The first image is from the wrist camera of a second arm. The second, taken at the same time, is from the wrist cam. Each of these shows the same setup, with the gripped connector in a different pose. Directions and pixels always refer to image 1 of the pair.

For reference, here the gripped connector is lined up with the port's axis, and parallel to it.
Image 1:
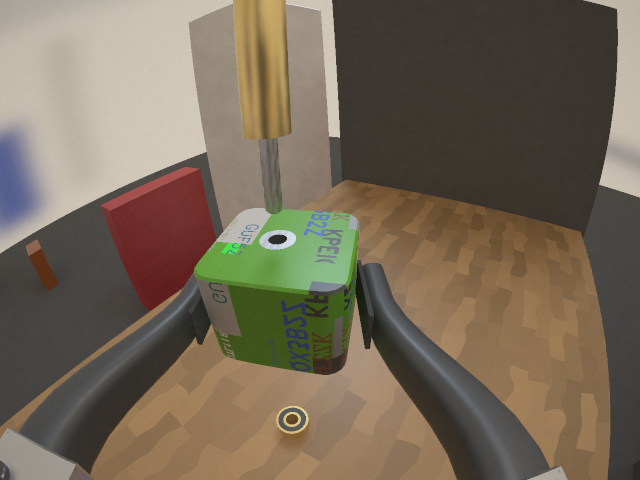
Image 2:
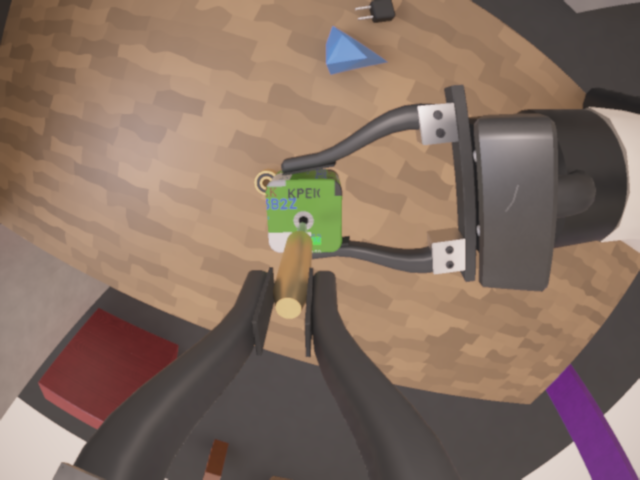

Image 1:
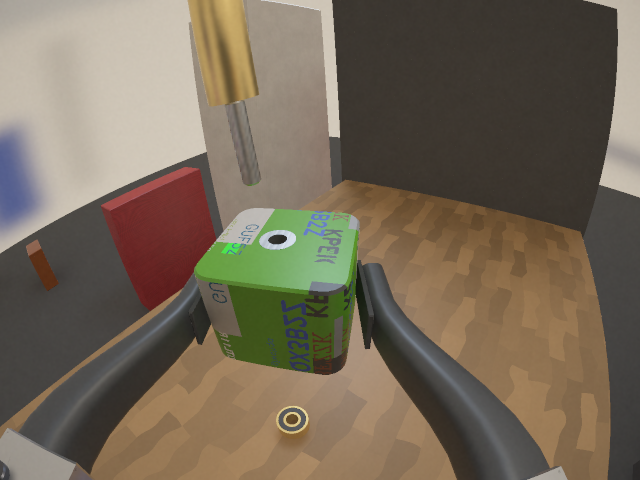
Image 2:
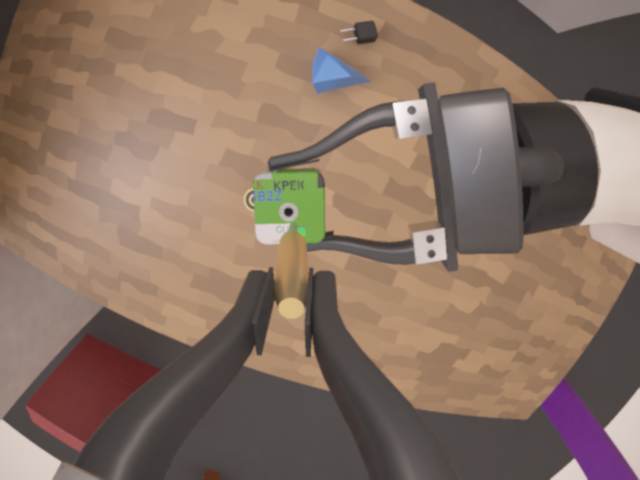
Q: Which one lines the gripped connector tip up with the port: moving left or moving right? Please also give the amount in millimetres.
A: right, 4.1 mm
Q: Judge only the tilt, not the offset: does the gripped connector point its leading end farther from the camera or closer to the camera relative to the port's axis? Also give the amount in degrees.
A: 0 deg
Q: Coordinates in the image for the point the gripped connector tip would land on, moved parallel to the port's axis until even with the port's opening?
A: (261, 245)
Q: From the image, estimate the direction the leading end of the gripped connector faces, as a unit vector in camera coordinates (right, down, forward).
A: [0.13, 0.83, 0.54]

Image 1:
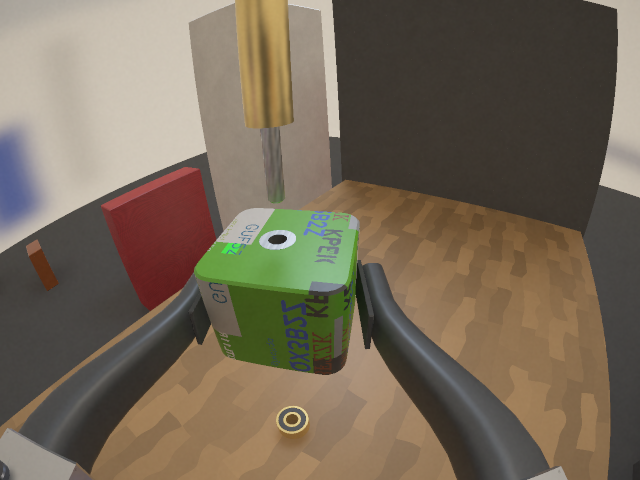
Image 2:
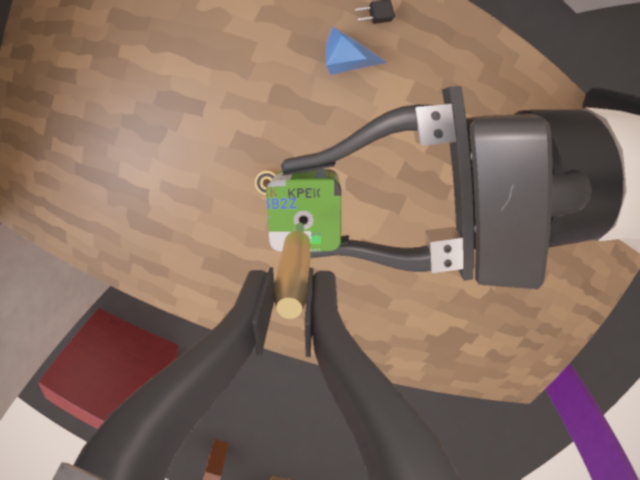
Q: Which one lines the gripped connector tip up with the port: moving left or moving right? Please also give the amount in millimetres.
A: left, 0.8 mm
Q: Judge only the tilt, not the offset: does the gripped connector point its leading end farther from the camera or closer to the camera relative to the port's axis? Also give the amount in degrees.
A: farther, 1 deg
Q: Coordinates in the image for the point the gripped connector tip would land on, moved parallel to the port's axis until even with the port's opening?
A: (280, 237)
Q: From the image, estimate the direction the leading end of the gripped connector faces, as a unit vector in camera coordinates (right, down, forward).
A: [0.03, 0.84, 0.55]

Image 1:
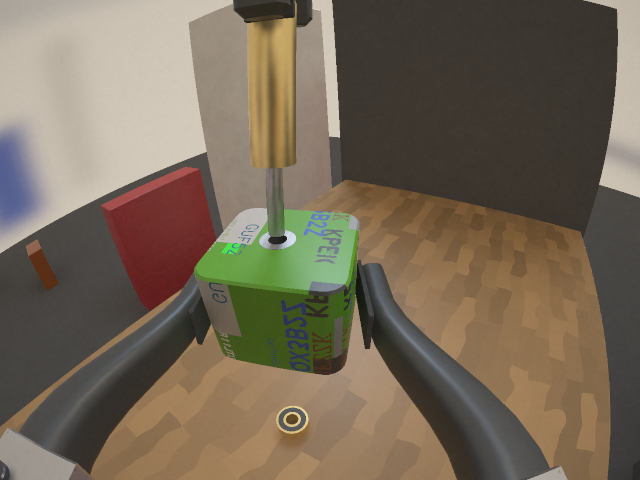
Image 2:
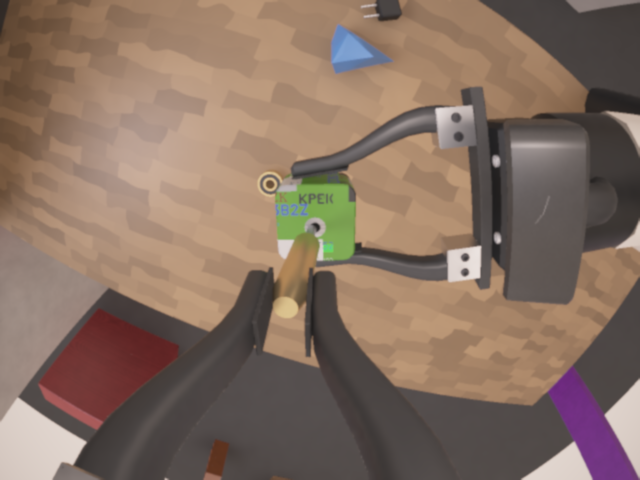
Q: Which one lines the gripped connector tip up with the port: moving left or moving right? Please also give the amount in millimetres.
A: right, 0.1 mm
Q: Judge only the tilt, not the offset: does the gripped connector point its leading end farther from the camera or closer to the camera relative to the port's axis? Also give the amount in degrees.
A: closer, 4 deg
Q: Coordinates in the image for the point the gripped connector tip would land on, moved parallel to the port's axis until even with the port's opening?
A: (276, 236)
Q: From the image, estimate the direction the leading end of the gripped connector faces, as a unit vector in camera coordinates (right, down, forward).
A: [-0.01, 0.89, 0.46]

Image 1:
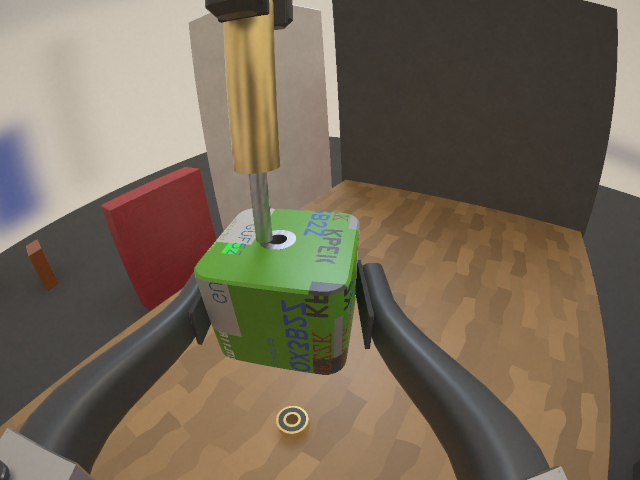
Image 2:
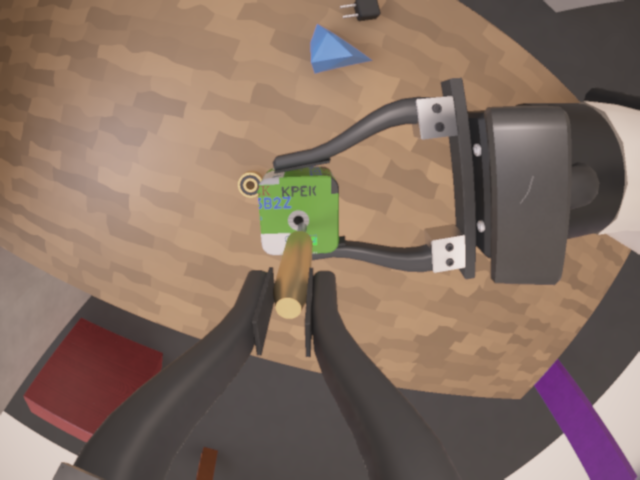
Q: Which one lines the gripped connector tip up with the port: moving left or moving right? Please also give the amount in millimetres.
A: right, 3.1 mm
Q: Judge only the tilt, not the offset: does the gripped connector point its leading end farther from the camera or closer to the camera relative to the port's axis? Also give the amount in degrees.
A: closer, 4 deg
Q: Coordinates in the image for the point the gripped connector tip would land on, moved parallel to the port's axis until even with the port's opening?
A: (264, 242)
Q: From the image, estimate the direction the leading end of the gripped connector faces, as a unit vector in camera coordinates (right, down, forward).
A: [0.02, 0.88, 0.47]
